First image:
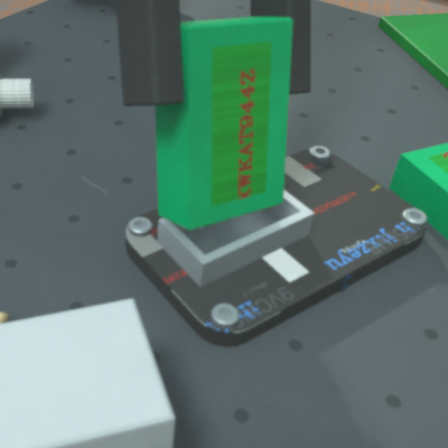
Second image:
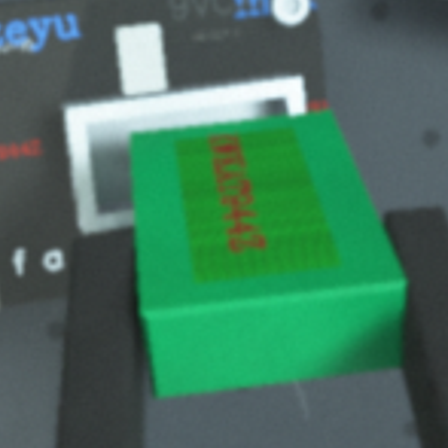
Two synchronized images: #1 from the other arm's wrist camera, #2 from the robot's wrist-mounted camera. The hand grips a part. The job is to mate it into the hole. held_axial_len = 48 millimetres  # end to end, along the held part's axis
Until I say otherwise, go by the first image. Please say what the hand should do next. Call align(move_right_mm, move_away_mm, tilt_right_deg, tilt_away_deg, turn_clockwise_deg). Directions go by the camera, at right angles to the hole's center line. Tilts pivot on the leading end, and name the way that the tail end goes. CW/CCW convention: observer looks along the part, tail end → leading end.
align(4.3, 3.6, 7, -19, 1)
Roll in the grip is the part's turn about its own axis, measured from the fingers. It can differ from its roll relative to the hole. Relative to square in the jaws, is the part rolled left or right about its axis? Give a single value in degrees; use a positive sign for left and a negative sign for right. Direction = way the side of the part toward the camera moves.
0
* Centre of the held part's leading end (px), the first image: (221, 210)
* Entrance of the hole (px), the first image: (237, 216)
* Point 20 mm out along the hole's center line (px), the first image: (246, 155)
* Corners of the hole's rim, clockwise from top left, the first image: (171, 221), (265, 183), (301, 211), (205, 255)
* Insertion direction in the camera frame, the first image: [-0.02, 0.74, 0.67]
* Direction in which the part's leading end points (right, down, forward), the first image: [0.03, 0.92, 0.38]
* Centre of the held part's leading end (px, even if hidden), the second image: (232, 156)
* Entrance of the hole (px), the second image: (193, 154)
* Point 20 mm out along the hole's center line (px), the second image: (220, 176)
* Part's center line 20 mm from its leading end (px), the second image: (248, 222)
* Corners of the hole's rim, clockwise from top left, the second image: (84, 122), (287, 95), (296, 185), (96, 215)
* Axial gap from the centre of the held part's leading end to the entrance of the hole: 4 mm
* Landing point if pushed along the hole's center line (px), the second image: (226, 152)
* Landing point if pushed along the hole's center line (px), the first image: (220, 222)
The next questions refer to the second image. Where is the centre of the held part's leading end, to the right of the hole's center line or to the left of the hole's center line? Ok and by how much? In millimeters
6 mm right
